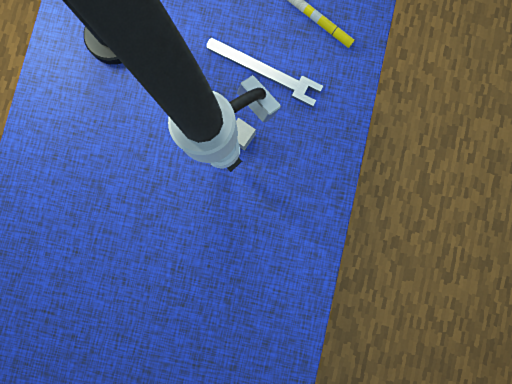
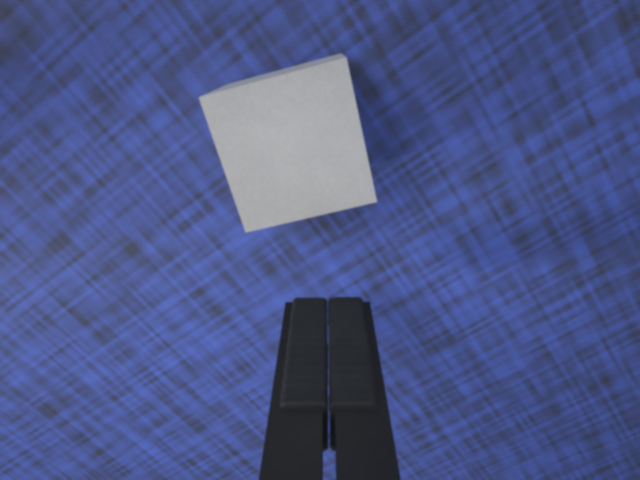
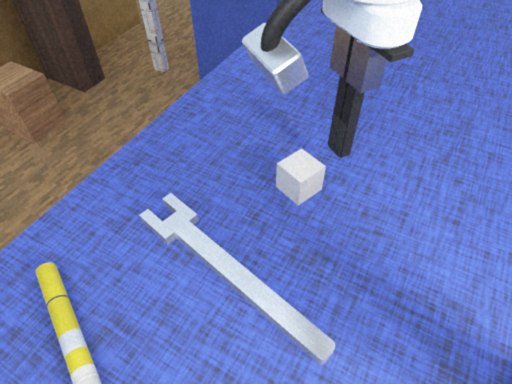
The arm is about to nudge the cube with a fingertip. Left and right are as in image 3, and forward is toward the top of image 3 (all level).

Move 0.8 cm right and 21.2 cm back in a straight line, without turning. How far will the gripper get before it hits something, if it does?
All the way
